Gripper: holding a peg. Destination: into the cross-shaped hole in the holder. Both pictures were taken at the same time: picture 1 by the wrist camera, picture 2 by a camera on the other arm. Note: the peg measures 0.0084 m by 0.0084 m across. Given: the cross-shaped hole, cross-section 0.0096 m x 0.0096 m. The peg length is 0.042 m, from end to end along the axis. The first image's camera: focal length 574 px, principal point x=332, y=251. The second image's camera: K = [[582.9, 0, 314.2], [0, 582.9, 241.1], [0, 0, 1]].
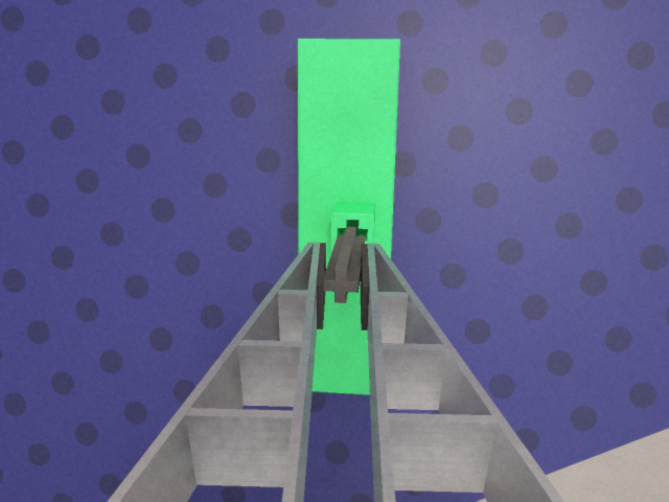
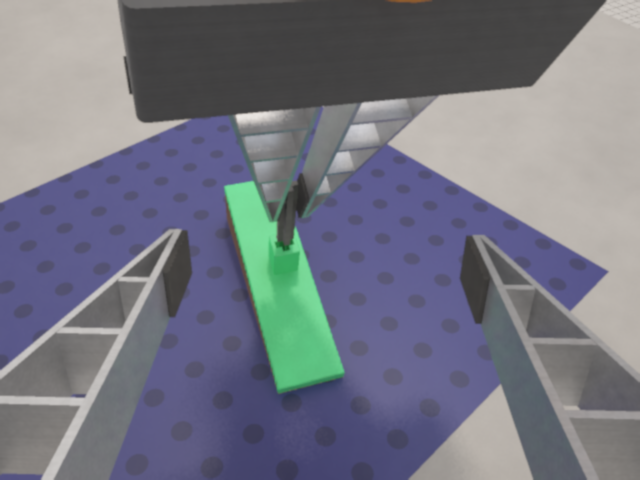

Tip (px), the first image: x=351, y=240
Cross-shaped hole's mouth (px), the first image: x=352, y=234
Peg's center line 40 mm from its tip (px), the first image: x=341, y=284
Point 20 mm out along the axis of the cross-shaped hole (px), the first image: x=347, y=252
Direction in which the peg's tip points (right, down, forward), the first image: [0.09, -0.28, 0.96]
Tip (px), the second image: x=285, y=238
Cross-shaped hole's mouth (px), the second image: x=284, y=243
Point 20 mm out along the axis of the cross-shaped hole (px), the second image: x=285, y=219
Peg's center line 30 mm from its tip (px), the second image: x=287, y=200
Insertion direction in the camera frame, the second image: [-0.08, 0.56, 0.82]
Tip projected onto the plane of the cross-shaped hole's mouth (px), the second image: x=284, y=243
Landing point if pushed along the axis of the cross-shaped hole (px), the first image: x=352, y=236
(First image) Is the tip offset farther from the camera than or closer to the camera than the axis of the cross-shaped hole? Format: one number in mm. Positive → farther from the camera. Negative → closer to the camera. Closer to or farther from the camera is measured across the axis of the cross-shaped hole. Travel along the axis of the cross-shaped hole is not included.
0.5
